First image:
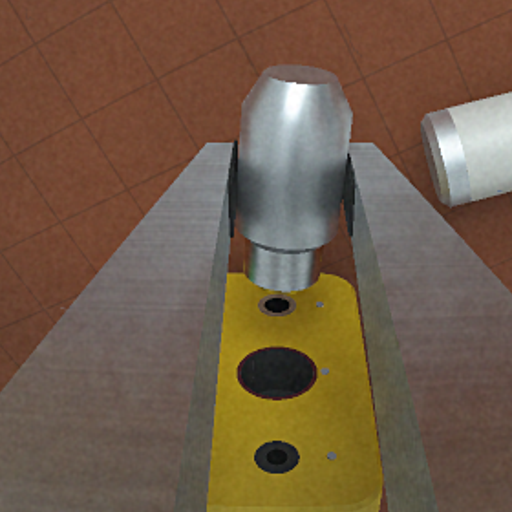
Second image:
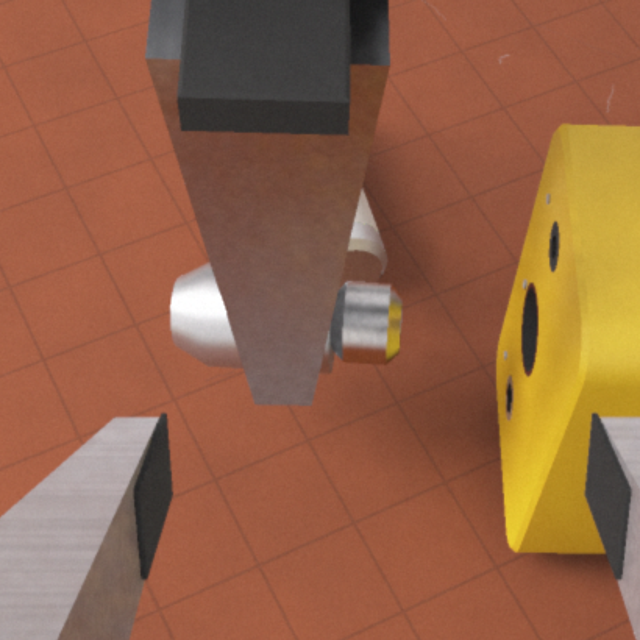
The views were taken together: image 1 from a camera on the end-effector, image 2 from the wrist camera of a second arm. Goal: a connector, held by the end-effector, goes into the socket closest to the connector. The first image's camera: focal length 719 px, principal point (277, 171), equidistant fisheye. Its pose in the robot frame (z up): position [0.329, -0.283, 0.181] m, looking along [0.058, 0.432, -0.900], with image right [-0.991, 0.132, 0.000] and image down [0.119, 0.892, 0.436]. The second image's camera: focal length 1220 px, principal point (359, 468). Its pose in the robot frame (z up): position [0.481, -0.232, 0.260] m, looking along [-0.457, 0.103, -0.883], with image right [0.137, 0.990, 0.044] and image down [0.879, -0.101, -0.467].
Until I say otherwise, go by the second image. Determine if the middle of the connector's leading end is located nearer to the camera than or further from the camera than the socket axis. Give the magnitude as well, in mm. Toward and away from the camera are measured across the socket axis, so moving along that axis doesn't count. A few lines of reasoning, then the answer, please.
The second image: tip at (400, 325), socket at (529, 329)
The first image: tip at (280, 280), socket at (277, 372)
Let g be the gap along the axis, d the offset away from the second image's camera, and s the offset downward in the second image
s ≈ -0.4 mm
In the second image it looks 26.5 mm out along the axis: 0.98 g + 0.18 d = 26.5
In the first image it looks 0.8 mm across the axis (right is positive): 0.57 d - 0.82 s = 0.8
Solving: g = 26.9 mm, d = 0.8 mm
Answer: further, 0.8 mm

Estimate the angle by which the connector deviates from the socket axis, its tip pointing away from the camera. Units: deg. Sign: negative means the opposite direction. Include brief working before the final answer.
If it were straight, the connector would be seen about 86° from end-on
It's seen about 91° from end-on
Its rear end leans 91 - 86 = 5° further from the camera, so its tip points nearer to the camera
Answer: -5

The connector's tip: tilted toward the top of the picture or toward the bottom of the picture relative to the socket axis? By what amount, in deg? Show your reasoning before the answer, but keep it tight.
Tip at (400, 325)
30 mm back along its center line: (257, 316)
If it were straight, that would be at (256, 322)
The difference has a component of 5.7 px toward the top of the picture
At about 4.85 px/mm, that's 5.7 / 4.85 = 1.2 mm
Its rear end leans asin(1.2 / 30) = 2° that way, so its tip points toward the bottom of the picture
Answer: down, 2°

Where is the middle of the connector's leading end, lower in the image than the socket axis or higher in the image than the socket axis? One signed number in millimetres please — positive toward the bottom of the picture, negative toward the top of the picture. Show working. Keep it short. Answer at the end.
Tip at (400, 325), socket at (529, 329)
Gap along the axis ≈ 26.8 mm
Pushed straight in, it lands at (529, 327)
Its miss has a component of 1.8 px toward the top of the picture
Scale that way ≈ 4.84 px/mm
Offset = 1.8 / 4.84 = 0.4 mm
Answer: -0.4
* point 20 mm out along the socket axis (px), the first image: (276, 306)
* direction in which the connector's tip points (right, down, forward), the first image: [-0.08, 0.92, 0.39]
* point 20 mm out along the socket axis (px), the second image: (433, 327)
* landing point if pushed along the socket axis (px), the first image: (280, 371)
